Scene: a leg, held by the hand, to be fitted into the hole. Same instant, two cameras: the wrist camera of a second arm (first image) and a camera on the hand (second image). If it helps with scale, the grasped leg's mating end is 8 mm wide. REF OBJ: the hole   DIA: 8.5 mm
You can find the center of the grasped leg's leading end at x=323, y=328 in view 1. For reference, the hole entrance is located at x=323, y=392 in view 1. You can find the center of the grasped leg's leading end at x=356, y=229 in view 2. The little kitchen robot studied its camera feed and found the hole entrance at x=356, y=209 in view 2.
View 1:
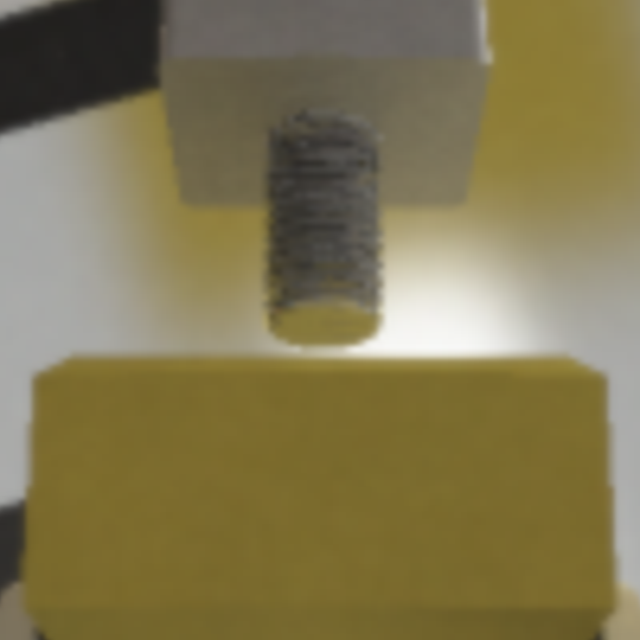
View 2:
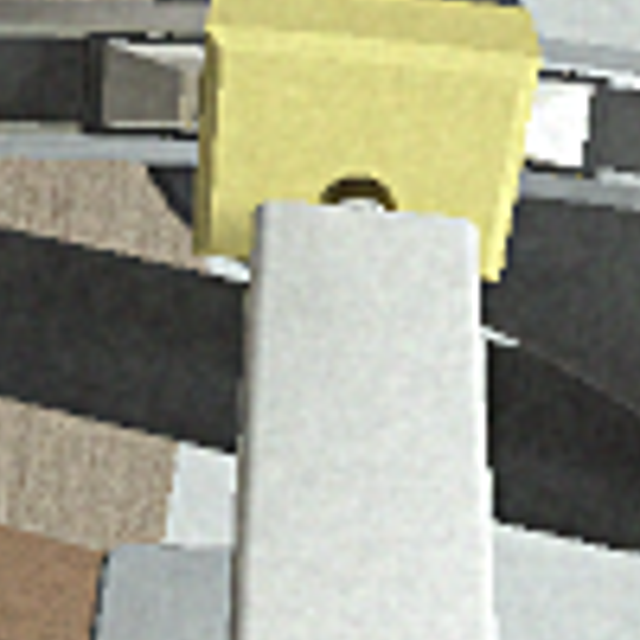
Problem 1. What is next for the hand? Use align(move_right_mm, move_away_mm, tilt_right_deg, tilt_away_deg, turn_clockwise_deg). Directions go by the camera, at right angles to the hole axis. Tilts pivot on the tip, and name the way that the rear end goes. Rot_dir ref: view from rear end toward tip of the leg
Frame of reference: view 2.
align(0.0, 0.0, 0, 0, 0)
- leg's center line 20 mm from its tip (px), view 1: x=323, y=70
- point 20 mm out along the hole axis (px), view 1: x=323, y=125
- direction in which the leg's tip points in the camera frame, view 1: [0.00, 0.99, -0.17]
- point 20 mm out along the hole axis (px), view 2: x=355, y=304
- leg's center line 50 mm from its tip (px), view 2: x=353, y=525
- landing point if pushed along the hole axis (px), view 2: x=356, y=209
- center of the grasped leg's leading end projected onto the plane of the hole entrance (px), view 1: x=323, y=392
